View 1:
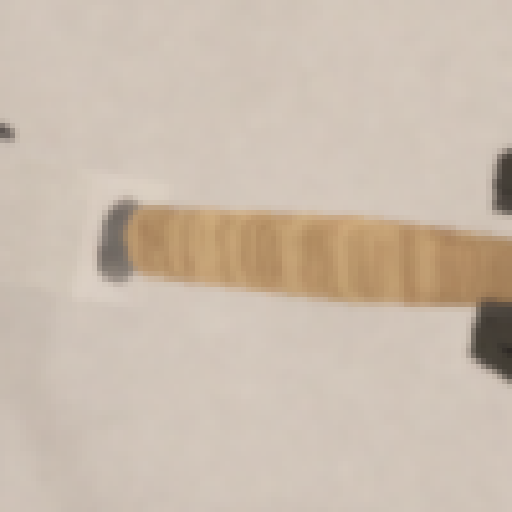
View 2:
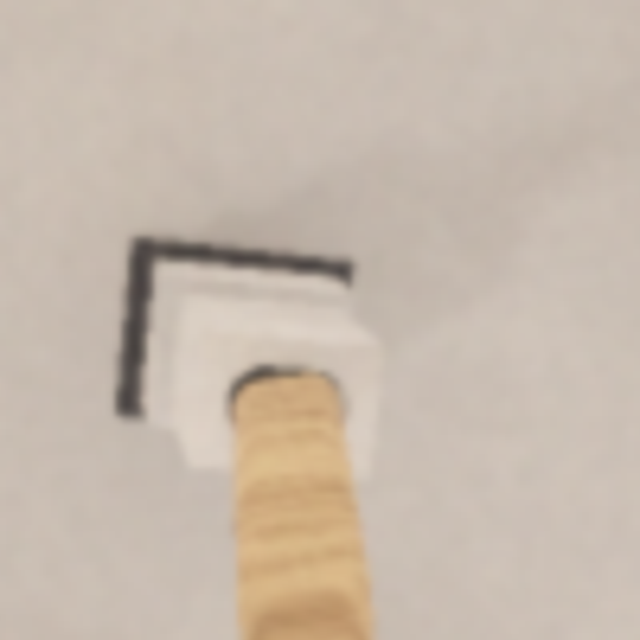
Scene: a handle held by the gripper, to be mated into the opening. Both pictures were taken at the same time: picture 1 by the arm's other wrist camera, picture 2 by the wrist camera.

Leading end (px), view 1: (137, 240)
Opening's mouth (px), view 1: (122, 240)
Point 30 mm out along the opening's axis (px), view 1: (246, 270)
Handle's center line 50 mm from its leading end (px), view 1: (323, 256)
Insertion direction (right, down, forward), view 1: [-0.65, -0.10, 0.75]
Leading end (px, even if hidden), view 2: (286, 396)
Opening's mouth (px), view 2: (287, 407)
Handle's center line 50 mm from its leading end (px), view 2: (300, 566)
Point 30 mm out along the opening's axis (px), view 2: (325, 458)
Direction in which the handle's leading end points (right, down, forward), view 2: [-0.01, -0.36, 0.93]
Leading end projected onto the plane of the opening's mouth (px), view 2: (284, 393)
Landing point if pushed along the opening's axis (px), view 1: (130, 238)
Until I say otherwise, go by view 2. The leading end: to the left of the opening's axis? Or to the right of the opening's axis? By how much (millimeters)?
0 mm
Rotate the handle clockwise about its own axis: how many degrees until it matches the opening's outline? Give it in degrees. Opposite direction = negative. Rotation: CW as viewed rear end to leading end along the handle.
15
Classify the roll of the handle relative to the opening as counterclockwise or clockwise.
Counterclockwise
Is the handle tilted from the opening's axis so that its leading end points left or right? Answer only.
Right
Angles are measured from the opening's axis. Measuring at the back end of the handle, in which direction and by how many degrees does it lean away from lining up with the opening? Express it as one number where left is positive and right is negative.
+5°
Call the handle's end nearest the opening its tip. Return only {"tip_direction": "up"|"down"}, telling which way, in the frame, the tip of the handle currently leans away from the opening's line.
{"tip_direction": "up"}
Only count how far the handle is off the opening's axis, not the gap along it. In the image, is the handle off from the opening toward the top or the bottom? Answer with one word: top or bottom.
top
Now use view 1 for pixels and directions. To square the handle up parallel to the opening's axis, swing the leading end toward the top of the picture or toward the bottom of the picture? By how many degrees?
Up, 4°
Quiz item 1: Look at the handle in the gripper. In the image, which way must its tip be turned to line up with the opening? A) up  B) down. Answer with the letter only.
A
